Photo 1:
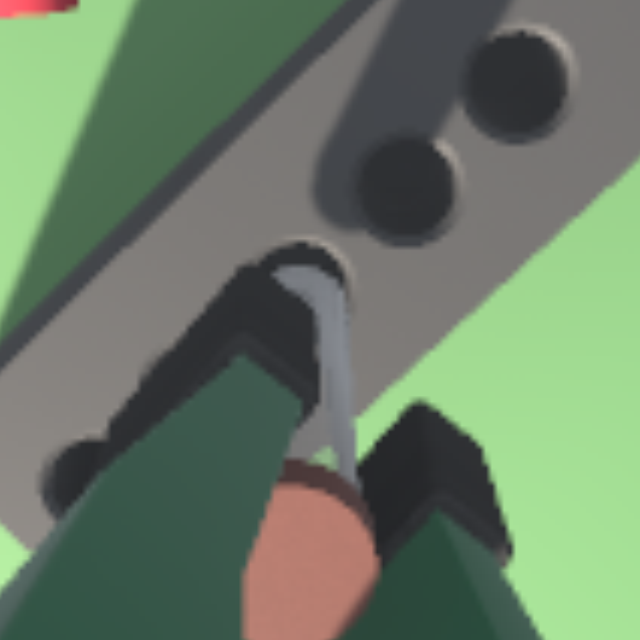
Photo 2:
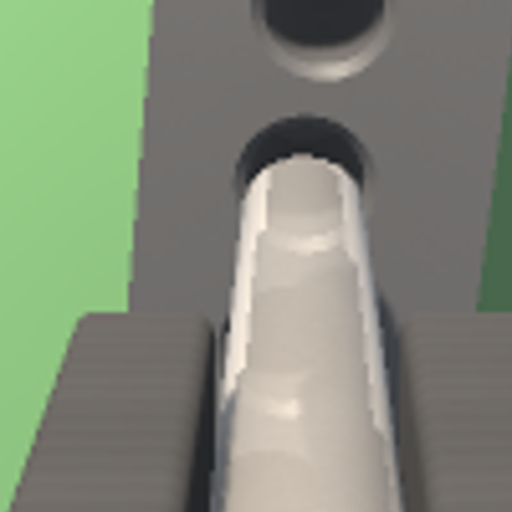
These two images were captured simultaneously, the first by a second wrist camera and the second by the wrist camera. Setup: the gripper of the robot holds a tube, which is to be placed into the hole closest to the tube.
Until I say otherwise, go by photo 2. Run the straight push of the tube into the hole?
Yes. It's lined up and straight, so slide it straight in.
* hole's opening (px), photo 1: [299, 292]
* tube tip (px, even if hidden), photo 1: [299, 310]
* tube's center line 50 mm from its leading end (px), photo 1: [293, 449]
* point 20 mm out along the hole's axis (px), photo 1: [299, 334]
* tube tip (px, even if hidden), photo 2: [303, 211]
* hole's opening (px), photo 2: [305, 184]
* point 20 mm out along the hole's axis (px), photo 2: [305, 258]
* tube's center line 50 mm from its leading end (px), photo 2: [306, 474]
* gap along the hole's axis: 8.4 mm
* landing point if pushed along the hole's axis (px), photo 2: [303, 183]
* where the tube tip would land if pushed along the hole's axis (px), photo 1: [300, 293]
